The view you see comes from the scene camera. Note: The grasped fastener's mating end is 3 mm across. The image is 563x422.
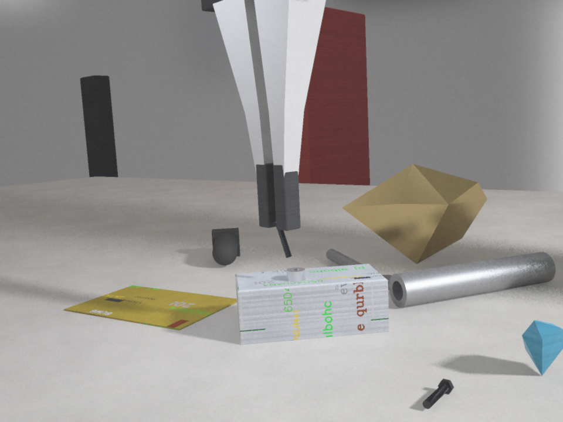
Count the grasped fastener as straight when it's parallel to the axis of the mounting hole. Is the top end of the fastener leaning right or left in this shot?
Left.
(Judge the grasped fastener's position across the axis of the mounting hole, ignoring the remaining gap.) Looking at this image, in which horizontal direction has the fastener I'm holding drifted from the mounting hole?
To the left.
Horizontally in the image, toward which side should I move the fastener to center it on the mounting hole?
The right.
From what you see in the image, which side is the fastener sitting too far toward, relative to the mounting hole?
The left
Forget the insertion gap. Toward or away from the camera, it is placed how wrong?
Too much toward the camera
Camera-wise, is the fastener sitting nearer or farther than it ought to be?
nearer
